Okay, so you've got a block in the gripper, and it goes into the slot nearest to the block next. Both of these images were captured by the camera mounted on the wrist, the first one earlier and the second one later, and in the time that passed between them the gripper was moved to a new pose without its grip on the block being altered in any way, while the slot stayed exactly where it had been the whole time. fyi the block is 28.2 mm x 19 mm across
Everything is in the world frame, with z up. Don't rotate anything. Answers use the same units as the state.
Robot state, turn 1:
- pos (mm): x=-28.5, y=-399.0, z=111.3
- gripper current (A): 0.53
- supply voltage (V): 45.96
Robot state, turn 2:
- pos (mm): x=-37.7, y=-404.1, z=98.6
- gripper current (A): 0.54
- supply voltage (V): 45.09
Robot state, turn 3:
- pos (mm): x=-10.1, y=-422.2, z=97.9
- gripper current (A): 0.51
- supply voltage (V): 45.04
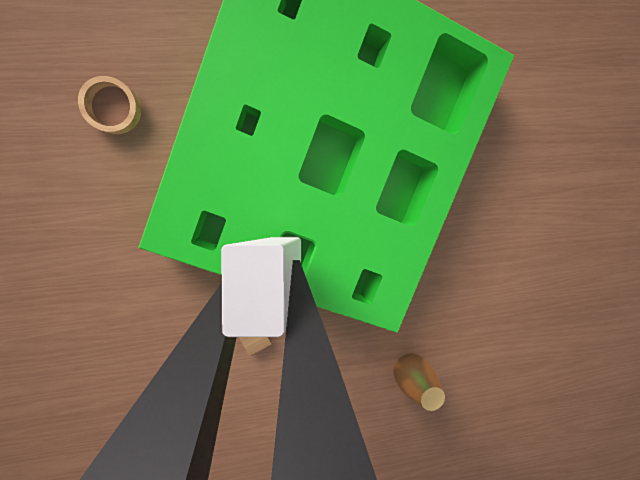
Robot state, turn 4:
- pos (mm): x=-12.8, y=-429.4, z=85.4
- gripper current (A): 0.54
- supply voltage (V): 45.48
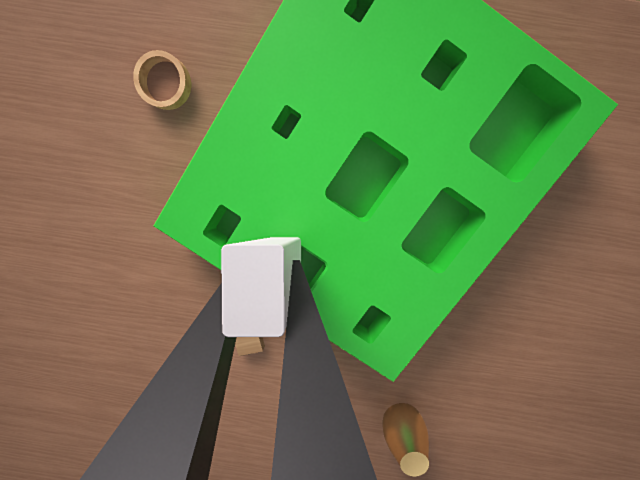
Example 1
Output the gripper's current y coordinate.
-429.4
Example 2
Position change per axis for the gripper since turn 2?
x=24.9, y=-25.3, z=-13.2
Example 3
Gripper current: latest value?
0.54 A
